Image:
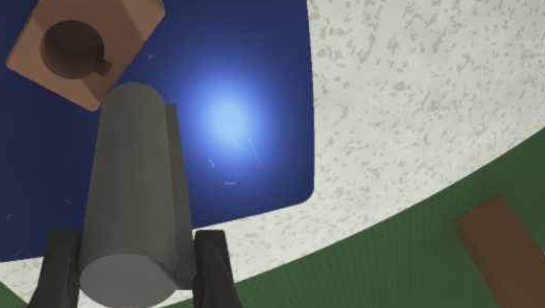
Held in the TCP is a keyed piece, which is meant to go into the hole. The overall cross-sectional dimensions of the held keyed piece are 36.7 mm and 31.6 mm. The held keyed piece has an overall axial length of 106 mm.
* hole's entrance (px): (72, 50)
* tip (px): (133, 109)
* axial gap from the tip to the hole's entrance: 9.8 mm
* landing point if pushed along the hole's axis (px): (133, 99)
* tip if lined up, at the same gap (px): (70, 59)
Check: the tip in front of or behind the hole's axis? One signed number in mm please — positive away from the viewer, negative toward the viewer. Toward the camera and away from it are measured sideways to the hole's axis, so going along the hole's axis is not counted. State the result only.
25.4
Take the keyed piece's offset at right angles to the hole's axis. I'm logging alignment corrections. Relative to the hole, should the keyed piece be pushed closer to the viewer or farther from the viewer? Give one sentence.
It should be pushed closer to the viewer.
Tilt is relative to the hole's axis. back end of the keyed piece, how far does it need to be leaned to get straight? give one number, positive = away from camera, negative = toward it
+2°
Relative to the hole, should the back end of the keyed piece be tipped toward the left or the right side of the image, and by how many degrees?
Toward the right side, 3 degrees
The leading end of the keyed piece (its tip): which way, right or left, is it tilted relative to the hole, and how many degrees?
Right, 3°
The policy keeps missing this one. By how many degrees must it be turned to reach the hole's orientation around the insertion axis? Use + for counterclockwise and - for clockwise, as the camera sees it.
-33°
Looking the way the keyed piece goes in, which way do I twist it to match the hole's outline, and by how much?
Clockwise, 33°
